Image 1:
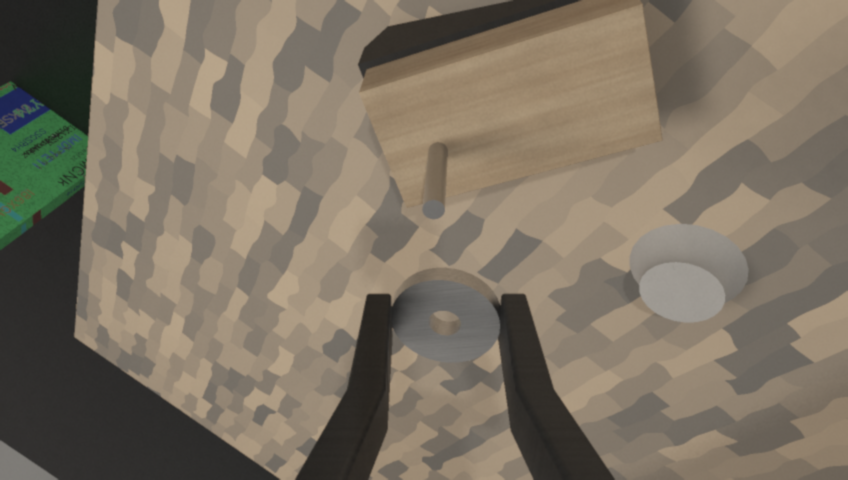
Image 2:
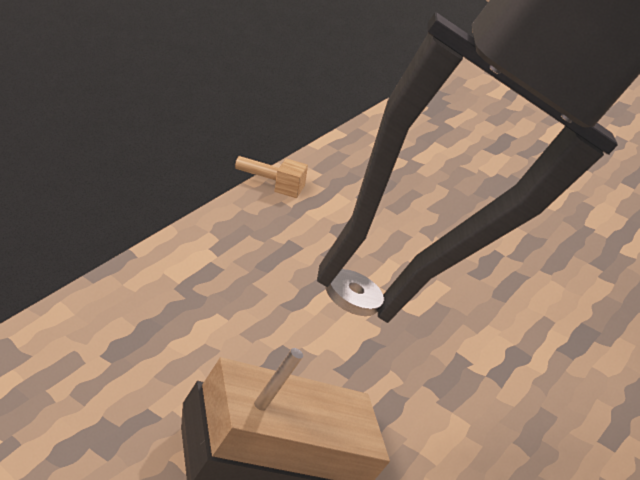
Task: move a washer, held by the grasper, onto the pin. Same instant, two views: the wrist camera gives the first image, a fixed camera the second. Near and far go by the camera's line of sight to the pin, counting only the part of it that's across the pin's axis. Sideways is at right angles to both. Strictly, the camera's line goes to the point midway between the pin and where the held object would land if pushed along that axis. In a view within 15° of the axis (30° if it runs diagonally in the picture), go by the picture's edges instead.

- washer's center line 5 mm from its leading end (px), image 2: (356, 288)
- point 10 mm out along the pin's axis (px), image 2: (307, 338)
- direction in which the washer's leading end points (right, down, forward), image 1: [0.16, -0.58, 0.80]
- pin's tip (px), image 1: (433, 209)
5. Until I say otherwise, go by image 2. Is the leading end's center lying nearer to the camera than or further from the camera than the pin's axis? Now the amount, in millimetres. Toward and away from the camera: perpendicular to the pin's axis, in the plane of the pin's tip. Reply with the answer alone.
nearer, 0.5 mm
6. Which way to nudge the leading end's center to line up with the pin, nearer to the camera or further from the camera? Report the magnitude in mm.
further, 0.5 mm
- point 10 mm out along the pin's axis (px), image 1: (432, 228)
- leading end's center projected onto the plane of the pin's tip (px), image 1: (450, 215)
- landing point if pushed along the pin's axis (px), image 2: (306, 360)
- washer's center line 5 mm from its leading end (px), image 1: (444, 323)
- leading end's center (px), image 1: (447, 309)
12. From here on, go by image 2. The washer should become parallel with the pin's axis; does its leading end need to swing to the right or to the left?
left
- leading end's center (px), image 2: (352, 296)
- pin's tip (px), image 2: (297, 353)
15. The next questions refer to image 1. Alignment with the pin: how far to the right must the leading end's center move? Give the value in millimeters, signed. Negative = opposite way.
-5.3
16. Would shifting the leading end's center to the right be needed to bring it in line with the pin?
no
